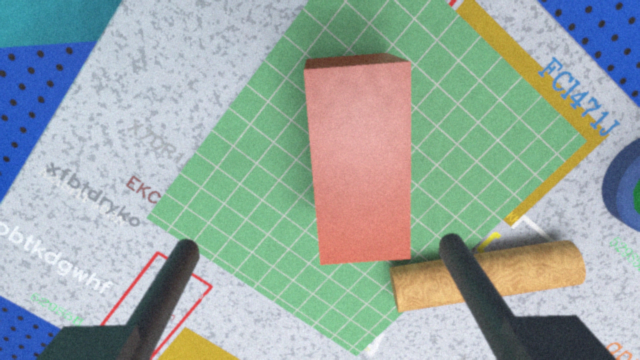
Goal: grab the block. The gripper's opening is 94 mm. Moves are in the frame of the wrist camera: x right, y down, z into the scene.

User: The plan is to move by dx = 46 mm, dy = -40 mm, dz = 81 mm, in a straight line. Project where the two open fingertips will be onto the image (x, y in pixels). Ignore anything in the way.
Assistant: (317, 160) and (477, 157)

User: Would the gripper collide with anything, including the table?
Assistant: No

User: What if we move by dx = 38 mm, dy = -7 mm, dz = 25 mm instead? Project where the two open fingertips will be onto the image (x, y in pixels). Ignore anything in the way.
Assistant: (300, 227) and (507, 223)

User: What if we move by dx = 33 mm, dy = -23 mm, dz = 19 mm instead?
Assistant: (287, 192) and (500, 187)

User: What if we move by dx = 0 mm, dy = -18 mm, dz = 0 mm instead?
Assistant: (199, 206) and (438, 201)

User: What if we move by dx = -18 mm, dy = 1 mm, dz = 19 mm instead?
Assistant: (171, 245) and (385, 241)

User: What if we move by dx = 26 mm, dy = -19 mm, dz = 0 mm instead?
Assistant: (265, 204) and (504, 199)

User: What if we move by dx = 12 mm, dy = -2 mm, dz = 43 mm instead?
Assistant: (248, 233) and (437, 229)

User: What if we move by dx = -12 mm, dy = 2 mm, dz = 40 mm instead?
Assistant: (199, 241) and (391, 237)
